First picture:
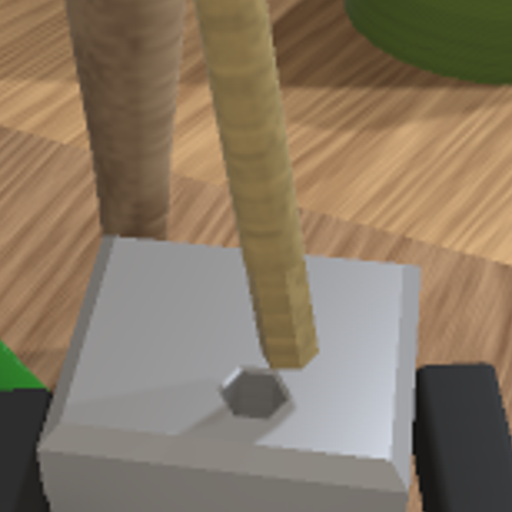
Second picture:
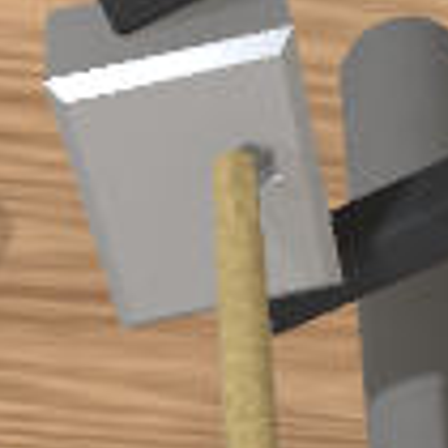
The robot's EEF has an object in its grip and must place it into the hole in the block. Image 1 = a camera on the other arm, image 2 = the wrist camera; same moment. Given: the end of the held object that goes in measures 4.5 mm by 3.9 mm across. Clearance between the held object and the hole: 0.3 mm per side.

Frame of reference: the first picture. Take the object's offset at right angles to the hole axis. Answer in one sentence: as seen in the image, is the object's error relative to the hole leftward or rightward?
Its error is rightward.
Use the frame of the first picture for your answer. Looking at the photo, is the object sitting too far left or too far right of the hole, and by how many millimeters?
Too far right, 2.7 mm
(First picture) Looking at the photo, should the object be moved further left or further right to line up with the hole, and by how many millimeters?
Further left, 2.7 mm
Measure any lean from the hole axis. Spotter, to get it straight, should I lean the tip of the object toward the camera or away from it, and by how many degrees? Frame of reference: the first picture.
Away from the camera, 4°
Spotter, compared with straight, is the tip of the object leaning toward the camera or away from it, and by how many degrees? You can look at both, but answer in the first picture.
Toward the camera, 4°
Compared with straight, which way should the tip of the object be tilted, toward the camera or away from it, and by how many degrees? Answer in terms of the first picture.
Away from the camera, 4°
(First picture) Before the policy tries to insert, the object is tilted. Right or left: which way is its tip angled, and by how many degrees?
Right, 8 degrees
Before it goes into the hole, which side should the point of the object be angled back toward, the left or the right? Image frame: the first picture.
It should be angled back toward the left.
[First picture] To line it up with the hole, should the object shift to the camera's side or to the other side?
the camera's side
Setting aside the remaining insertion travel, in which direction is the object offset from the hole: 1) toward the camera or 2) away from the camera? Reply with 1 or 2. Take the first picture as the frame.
2
